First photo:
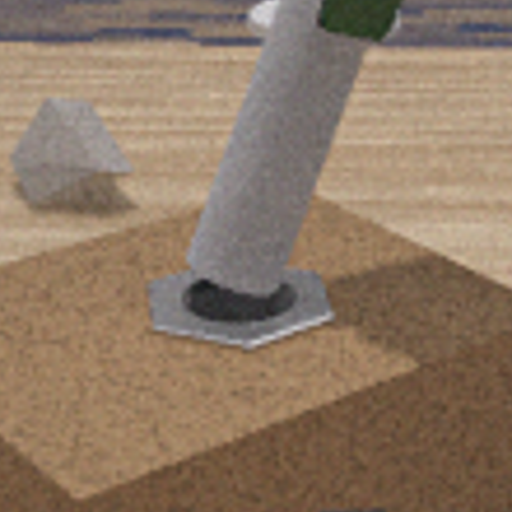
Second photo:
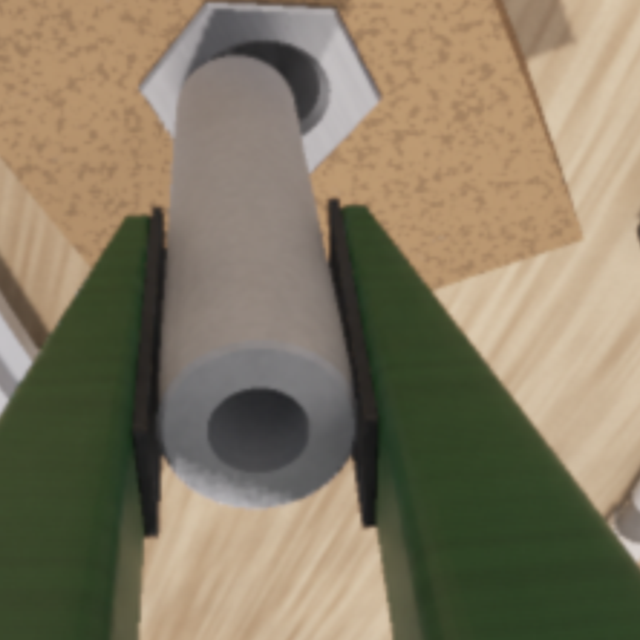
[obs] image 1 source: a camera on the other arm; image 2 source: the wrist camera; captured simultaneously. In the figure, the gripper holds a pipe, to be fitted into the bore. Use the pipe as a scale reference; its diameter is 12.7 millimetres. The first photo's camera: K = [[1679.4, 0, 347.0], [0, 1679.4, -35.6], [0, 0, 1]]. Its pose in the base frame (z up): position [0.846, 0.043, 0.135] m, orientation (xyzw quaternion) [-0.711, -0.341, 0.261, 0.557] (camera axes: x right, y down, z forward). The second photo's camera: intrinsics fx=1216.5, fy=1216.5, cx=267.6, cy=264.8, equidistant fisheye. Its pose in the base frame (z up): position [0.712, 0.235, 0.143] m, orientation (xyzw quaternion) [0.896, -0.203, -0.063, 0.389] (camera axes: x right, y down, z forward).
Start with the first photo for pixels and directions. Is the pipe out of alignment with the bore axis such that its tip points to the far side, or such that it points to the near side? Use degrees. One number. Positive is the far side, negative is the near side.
-4
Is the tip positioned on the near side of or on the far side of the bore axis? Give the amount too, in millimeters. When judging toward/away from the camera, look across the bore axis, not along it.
Far side, 2.7 mm
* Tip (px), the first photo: (232, 271)
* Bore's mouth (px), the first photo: (239, 297)
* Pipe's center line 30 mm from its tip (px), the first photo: (310, 60)
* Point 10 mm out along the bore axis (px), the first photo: (238, 224)
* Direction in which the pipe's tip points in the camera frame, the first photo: [-0.34, 0.93, 0.15]
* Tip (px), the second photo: (235, 112)
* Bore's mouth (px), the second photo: (261, 96)
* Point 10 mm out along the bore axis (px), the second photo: (265, 157)
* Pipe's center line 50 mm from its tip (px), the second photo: (252, 350)
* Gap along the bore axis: 2.3 mm
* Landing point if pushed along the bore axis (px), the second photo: (234, 99)
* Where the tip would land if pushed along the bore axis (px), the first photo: (232, 288)
